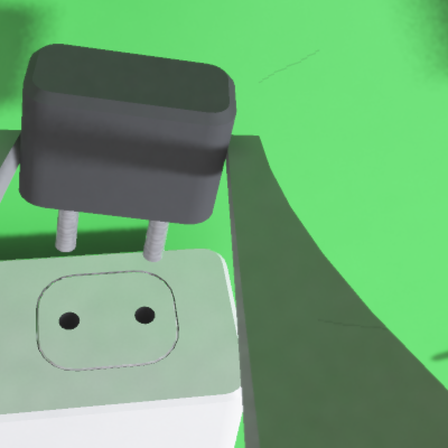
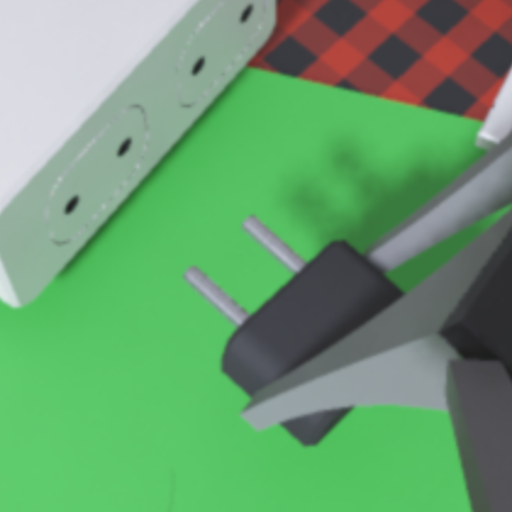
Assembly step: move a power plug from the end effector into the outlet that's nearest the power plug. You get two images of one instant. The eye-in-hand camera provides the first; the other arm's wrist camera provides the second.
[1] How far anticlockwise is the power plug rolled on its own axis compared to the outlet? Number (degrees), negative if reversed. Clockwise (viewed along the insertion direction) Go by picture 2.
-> -9
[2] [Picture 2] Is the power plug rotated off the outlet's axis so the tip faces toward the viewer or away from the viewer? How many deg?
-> toward, 3 deg
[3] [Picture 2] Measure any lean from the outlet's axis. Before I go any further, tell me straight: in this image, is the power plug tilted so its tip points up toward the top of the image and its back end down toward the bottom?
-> Yes
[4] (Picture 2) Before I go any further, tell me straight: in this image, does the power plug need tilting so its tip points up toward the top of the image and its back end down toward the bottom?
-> No
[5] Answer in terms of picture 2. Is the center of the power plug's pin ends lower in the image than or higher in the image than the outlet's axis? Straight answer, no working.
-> higher
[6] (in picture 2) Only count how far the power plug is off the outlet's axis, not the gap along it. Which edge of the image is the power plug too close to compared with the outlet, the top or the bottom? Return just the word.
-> top
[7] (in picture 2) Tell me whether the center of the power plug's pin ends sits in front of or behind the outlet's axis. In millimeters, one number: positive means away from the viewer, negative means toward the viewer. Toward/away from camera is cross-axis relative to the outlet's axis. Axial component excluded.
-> -5.6
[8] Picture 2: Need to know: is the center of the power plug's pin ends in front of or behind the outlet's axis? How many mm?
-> in front, 5.6 mm
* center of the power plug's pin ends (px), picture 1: [109, 251]
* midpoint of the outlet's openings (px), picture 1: [107, 318]
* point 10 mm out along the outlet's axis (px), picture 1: [107, 294]
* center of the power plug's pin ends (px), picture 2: [217, 245]
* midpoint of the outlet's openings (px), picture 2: [98, 175]
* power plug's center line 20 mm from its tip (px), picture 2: [283, 305]
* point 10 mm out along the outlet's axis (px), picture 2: [132, 198]
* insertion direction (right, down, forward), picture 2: [-0.81, -0.56, 0.20]
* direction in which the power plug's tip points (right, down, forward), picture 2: [-0.73, -0.66, 0.14]
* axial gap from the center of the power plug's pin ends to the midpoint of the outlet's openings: 34.9 mm
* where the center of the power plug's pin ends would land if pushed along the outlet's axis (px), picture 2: [95, 162]
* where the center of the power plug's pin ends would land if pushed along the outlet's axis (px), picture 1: [109, 338]
